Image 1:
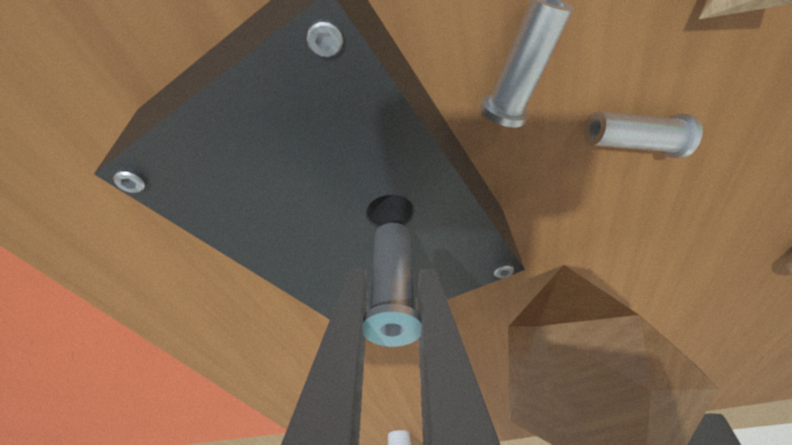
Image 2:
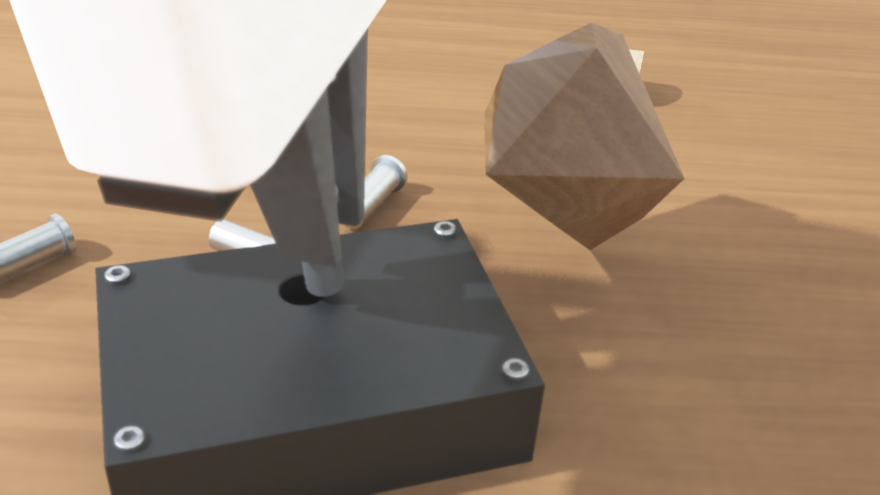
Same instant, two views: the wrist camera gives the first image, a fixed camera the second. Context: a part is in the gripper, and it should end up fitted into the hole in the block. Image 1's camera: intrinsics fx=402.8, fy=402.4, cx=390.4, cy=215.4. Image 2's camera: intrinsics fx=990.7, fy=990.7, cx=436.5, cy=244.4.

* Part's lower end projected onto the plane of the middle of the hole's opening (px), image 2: [325, 292]
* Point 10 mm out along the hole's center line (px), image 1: [393, 241]
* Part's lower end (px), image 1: [393, 236]
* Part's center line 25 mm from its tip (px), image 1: [392, 314]
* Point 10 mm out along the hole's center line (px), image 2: [302, 258]
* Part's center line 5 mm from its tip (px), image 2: [322, 268]
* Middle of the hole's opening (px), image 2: [303, 288]

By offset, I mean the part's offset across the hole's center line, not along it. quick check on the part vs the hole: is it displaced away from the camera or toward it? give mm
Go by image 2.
toward the camera, 2 mm
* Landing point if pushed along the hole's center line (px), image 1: [392, 227]

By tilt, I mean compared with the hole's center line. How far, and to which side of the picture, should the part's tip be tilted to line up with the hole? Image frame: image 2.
6° to the left

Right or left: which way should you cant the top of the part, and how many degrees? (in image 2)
Right, 6 degrees

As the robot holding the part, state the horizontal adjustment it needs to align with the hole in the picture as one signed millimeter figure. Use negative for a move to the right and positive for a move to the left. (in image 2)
+6 mm
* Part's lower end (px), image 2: [325, 283]
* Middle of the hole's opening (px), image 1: [390, 212]

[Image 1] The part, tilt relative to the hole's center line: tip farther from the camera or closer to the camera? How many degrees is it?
Farther, 5°

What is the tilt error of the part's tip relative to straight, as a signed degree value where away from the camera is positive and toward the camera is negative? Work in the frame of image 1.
+5°
